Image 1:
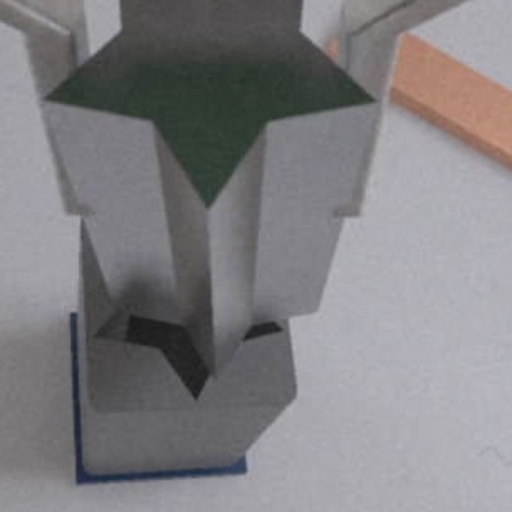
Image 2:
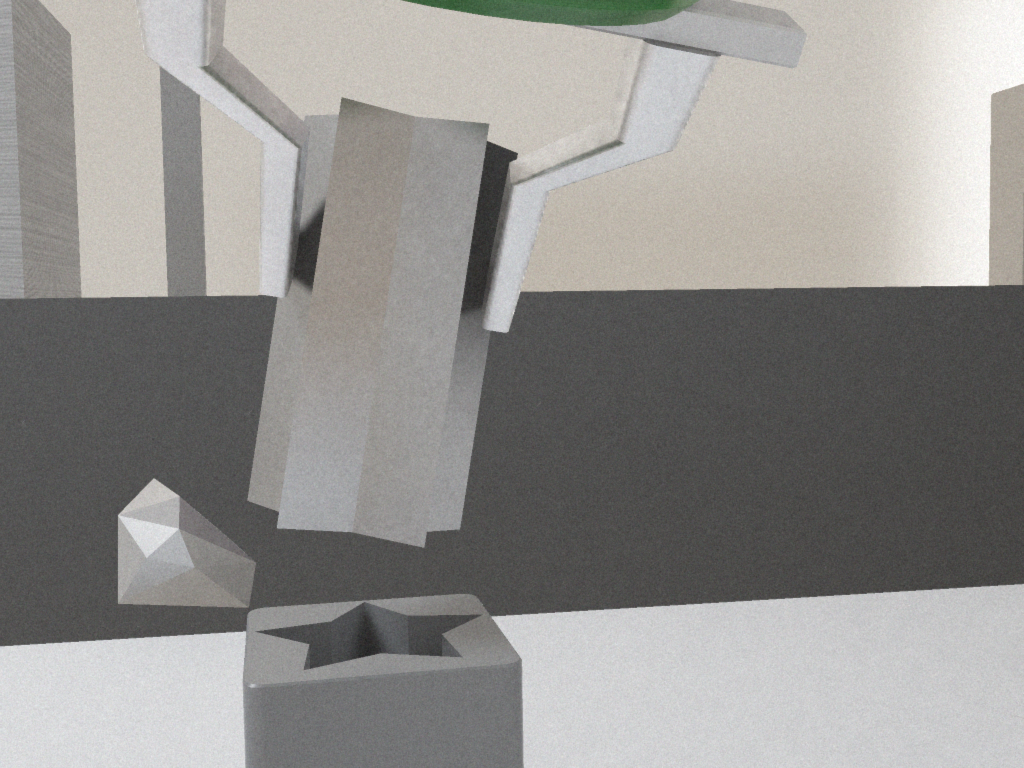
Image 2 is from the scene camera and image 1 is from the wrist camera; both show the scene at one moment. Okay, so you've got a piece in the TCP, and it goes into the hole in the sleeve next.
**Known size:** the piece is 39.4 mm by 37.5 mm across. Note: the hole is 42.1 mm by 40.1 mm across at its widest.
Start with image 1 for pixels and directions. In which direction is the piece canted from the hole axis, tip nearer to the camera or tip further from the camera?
Further
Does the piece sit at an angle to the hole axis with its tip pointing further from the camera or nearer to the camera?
Further
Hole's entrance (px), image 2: (374, 633)
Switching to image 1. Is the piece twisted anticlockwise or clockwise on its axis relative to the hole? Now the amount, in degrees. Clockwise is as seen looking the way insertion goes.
Clockwise, 6°
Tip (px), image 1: (217, 281)
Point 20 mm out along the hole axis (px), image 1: (201, 267)
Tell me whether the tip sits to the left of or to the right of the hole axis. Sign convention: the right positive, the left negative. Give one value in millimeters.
3.9
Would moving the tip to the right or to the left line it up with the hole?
Left
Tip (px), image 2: (353, 520)
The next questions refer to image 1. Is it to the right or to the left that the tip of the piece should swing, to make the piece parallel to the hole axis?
Left
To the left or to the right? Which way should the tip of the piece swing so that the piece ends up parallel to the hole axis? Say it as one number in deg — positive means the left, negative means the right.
9
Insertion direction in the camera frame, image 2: [0.02, 1.00, 0.07]
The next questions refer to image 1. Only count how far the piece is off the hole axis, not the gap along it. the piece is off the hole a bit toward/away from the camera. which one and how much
toward, 1.6 mm
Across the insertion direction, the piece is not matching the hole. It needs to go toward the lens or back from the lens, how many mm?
Back from the lens, 1.6 mm.
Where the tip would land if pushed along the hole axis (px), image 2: (356, 629)
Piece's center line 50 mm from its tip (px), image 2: (395, 245)
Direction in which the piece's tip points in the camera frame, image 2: [-0.15, 0.99, 0.03]
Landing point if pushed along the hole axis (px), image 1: (202, 317)
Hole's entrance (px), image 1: (188, 304)
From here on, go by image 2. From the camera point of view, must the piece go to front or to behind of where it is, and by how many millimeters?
To front, 2.8 mm
